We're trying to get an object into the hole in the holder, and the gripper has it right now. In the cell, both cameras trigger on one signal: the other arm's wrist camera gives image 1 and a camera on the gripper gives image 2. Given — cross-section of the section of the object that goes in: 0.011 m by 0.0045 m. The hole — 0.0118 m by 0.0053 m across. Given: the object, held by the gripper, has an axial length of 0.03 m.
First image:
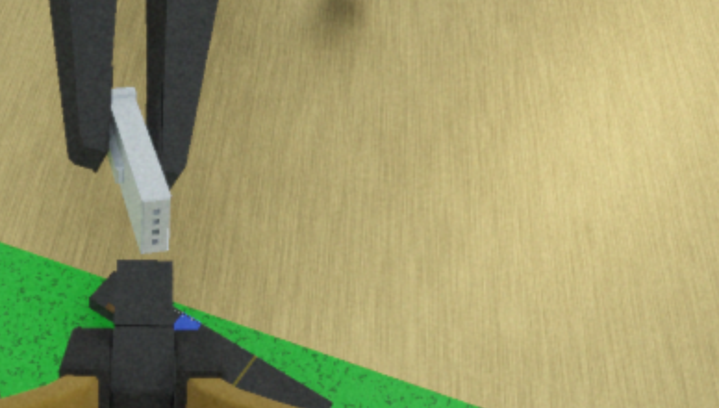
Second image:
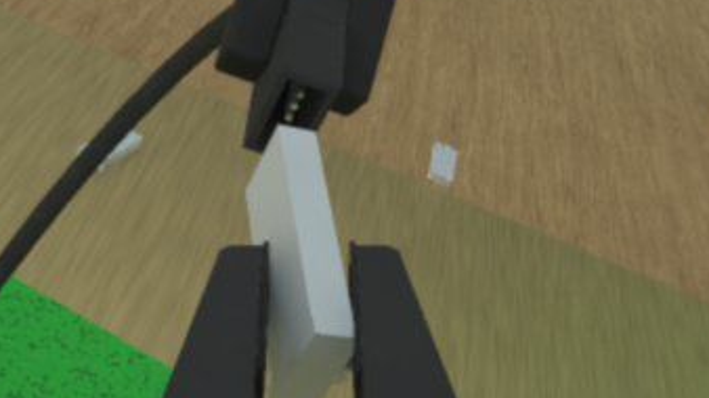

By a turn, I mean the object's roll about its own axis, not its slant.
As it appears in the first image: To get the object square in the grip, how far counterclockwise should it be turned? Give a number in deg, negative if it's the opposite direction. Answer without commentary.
-22
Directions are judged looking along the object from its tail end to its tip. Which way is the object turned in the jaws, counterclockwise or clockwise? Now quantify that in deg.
Clockwise, 22°
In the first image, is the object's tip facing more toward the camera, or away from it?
Toward
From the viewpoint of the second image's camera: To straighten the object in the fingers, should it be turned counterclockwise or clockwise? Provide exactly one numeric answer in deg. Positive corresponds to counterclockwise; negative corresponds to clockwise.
22
